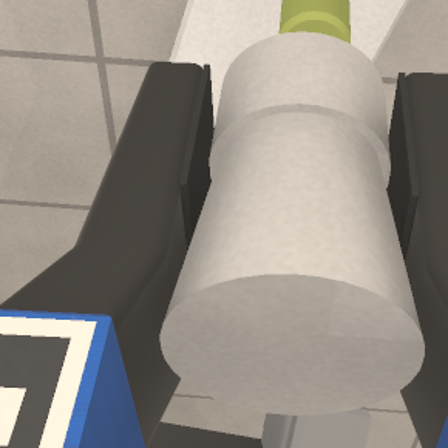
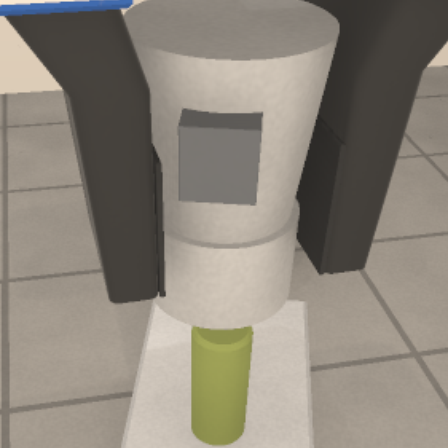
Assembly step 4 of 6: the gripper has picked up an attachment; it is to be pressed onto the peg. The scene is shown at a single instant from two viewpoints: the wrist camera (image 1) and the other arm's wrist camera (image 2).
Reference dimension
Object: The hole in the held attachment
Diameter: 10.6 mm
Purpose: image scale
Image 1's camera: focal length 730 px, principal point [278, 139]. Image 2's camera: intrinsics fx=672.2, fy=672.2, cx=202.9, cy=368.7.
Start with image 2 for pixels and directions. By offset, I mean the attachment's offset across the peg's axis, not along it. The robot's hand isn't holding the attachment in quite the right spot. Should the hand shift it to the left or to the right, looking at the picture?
It should shift it to the right.
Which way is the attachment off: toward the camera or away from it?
Toward the camera, 2 mm.
